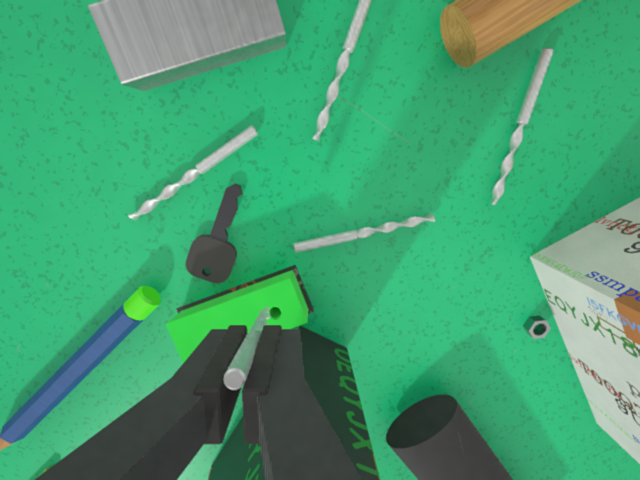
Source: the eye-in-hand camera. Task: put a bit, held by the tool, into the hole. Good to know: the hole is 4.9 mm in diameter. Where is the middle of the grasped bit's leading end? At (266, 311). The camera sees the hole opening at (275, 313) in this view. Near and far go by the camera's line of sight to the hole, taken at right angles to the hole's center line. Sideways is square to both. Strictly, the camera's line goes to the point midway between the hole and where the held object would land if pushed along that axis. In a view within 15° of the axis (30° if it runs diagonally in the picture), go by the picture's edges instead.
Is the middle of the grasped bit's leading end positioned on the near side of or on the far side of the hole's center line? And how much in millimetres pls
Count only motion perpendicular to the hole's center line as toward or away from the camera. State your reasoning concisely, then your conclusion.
Leading end at (266, 311), hole at (275, 313)
Gap along the axis ≈ 8.6 mm
Pushed straight in, it lands at (269, 304)
Its miss has a component of 5.4 px to the near side
Scale that way ≈ 2.38 px/mm
Offset = 5.4 / 2.38 = 2.3 mm
=> near side, 2.3 mm
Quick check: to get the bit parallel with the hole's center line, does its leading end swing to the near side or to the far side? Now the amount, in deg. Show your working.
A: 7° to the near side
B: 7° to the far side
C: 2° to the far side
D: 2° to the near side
Leading end at (266, 311)
50 mm back along its center line: (244, 357)
If it were straight, that would be at (235, 379)
The difference has a component of 23.1 px to the near side
At about 3.99 px/mm, that's 23.1 / 3.99 = 5.8 mm
Its rear end leans asin(5.8 / 50) = 7° that way, so its leading end points to the far side
=> A
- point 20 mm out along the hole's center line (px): (268, 331)
